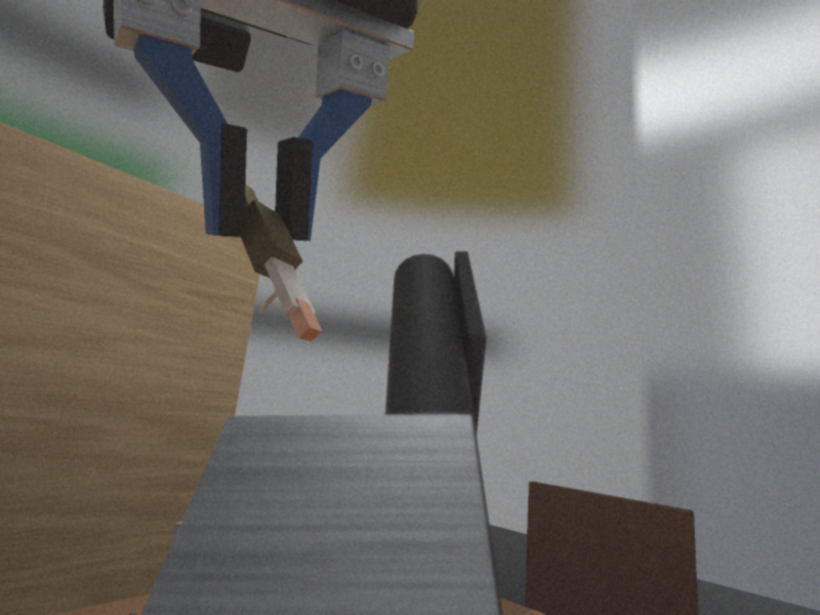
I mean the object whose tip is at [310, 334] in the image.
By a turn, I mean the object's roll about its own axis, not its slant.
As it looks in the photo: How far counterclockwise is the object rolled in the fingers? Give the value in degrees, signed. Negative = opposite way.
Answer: -25.4

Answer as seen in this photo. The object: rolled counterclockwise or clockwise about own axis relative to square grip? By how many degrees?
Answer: clockwise, 25.4°

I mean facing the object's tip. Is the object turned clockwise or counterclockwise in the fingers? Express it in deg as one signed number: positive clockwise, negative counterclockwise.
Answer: +25.4

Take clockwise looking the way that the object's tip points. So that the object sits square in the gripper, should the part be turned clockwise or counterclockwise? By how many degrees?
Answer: clockwise, 25.4°
